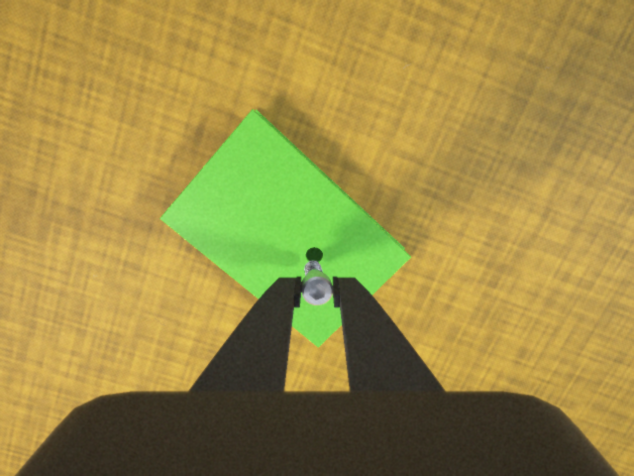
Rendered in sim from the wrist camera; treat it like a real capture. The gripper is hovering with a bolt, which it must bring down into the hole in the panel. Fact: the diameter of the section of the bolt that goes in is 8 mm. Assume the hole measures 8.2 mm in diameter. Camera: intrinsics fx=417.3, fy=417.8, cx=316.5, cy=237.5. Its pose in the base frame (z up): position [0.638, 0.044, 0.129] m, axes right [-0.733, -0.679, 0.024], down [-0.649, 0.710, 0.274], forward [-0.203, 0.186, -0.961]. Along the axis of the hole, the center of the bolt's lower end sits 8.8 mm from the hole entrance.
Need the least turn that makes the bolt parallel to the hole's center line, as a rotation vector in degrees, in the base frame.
[-2, 3, 0]
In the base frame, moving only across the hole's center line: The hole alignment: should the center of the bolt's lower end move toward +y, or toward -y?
-y
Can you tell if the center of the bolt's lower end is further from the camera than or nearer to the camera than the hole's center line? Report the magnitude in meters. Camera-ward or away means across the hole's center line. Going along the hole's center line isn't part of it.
further, 0.003 m
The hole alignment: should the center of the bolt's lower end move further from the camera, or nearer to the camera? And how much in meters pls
nearer, 0.003 m
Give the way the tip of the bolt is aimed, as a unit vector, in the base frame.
[0.05, 0.03, -1.00]
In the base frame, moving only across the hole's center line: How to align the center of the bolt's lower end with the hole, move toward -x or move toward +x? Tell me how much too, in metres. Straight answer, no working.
+x, 0.002 m
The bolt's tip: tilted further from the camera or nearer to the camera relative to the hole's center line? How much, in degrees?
nearer, 1 deg
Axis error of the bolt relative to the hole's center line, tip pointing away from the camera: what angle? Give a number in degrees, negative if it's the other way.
-1
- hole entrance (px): (314, 255)
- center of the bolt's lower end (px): (312, 268)
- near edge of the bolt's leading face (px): (312, 260)
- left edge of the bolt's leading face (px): (304, 268)
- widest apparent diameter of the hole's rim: 17 px
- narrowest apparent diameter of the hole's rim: 16 px
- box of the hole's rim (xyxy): [305, 247, 323, 263]
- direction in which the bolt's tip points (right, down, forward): [-0.08, -0.29, 0.95]
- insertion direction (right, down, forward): [-0.02, -0.27, 0.96]
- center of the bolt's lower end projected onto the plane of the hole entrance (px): (312, 261)
